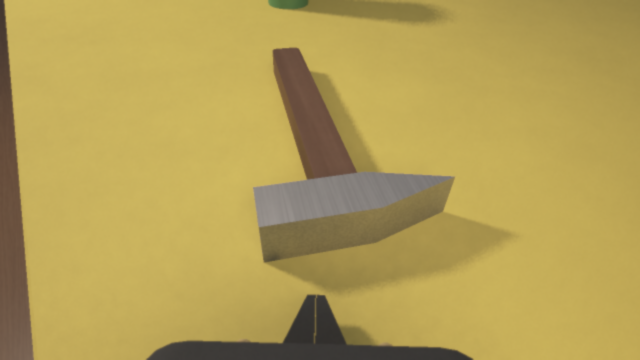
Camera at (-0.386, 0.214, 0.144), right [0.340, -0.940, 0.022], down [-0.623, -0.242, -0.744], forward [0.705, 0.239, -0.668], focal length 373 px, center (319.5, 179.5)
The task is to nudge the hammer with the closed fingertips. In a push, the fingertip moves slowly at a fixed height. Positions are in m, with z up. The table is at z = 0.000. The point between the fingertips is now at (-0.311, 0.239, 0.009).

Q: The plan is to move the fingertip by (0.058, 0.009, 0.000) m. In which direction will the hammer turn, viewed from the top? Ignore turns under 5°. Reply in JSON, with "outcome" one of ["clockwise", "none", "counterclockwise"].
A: {"outcome": "none"}
